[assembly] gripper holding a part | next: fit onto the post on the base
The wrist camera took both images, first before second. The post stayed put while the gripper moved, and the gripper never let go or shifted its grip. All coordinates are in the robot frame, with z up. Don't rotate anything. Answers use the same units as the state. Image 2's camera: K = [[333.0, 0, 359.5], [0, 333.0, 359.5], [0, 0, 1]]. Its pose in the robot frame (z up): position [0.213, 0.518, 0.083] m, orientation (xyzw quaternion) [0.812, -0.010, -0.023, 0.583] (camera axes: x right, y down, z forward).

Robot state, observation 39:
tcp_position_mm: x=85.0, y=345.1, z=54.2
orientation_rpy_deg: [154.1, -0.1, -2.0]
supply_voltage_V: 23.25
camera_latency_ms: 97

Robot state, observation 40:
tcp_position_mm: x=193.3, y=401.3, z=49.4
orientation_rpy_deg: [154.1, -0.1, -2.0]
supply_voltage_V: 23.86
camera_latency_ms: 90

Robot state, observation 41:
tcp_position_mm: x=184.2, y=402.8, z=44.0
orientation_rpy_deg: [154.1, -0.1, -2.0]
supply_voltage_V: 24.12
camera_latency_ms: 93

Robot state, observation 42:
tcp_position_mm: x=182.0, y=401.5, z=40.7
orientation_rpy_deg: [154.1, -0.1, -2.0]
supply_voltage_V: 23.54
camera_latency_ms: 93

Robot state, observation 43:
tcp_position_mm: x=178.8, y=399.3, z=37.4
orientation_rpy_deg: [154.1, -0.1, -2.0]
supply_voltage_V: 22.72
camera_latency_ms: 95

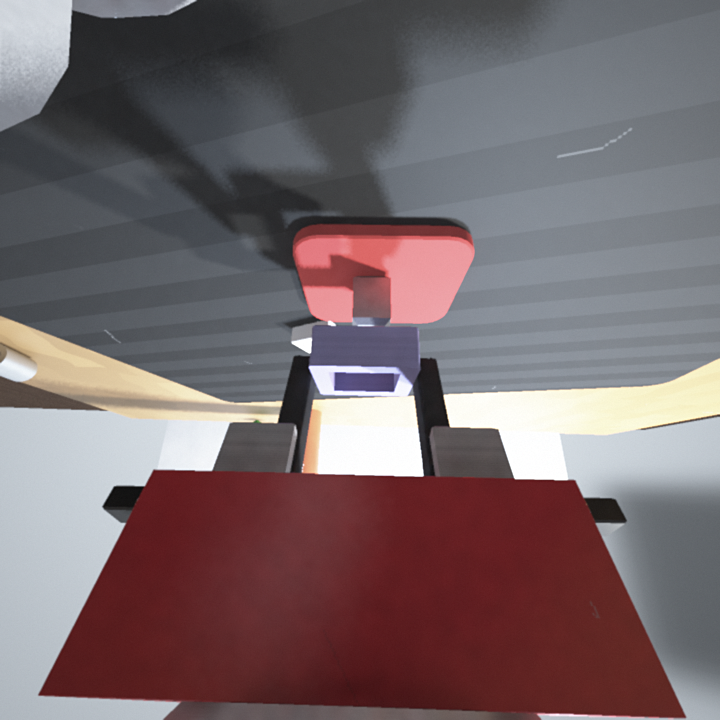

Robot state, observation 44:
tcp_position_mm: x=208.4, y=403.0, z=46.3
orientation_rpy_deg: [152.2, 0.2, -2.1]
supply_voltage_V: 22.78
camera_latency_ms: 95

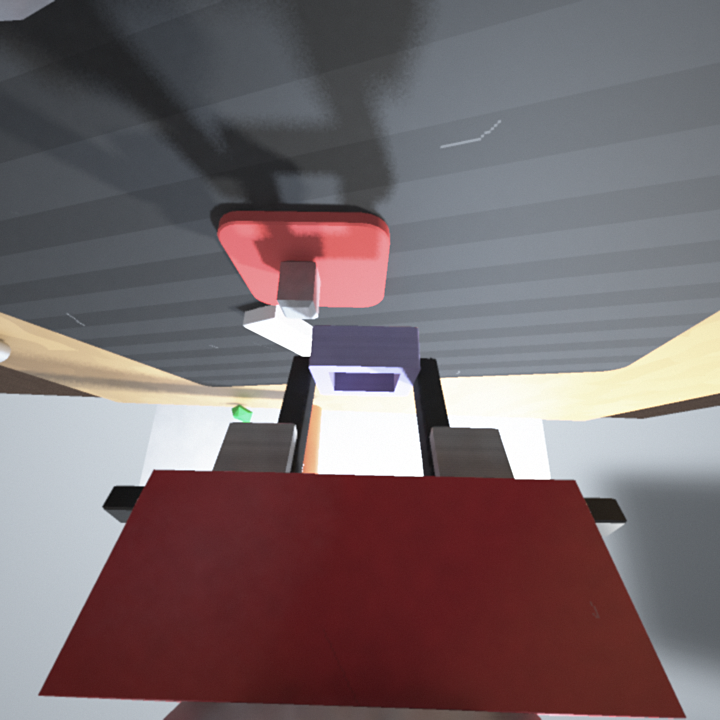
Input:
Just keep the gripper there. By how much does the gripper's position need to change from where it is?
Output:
x=0.0, y=0.0, z=0.0
